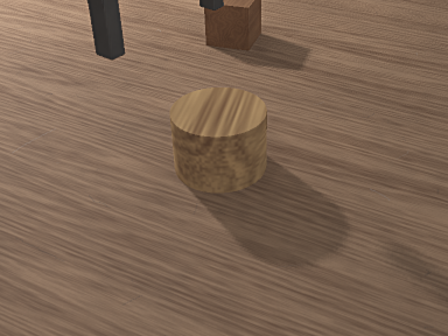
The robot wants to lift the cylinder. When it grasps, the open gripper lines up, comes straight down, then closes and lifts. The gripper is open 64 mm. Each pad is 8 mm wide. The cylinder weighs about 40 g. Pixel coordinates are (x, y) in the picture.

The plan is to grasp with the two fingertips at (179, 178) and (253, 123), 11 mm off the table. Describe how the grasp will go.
It's held firmly, and lifts cleanly.
